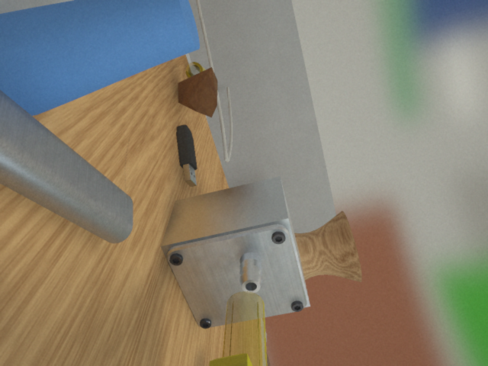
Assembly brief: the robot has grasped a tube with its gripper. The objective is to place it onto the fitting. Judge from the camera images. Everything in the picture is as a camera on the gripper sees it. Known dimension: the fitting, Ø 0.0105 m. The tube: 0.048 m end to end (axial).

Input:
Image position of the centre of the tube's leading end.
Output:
(245, 305)
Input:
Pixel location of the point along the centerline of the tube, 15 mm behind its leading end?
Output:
(244, 334)
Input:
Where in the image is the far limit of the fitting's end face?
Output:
(251, 293)
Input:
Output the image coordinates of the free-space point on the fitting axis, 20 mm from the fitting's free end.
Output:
(252, 323)
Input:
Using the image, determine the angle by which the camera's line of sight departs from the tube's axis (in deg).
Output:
45
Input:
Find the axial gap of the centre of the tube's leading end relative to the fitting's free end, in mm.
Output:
10.2
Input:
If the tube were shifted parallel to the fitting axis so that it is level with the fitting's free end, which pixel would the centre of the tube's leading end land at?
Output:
(245, 287)
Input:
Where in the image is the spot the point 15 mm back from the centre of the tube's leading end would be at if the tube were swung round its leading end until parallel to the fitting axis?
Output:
(245, 335)
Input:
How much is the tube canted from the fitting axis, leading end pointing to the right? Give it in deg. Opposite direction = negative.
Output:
1
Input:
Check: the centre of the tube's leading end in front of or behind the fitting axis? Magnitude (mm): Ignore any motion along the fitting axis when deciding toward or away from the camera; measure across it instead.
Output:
0.5 mm behind
